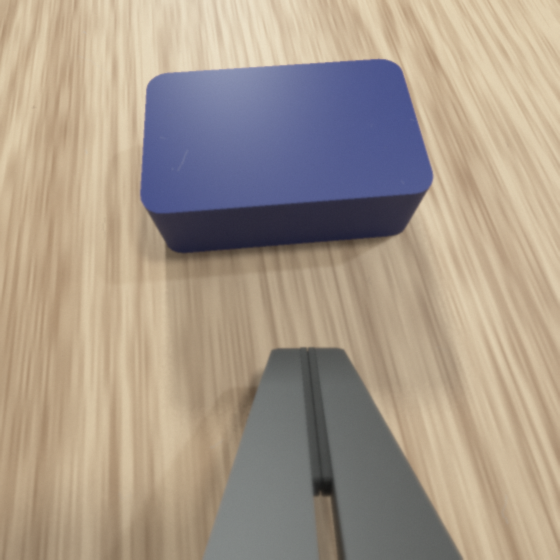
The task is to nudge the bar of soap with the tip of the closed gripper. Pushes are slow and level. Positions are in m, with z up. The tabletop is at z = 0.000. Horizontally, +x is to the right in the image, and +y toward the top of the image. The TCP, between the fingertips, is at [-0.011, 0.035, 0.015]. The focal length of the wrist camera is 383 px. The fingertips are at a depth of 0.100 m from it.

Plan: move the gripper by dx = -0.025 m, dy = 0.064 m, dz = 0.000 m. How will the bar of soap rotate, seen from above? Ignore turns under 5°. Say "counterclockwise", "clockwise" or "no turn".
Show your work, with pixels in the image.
The push goes from [306, 354] to [224, 158].
In the image, it goes mostly up.
The center of mass is at [281, 155]. Projected to the push's height, it's at [281, 150].
The push's line passes left of the center of mass.
Pushing up, left of the center of mass, turns it clockwise.
Answer: clockwise
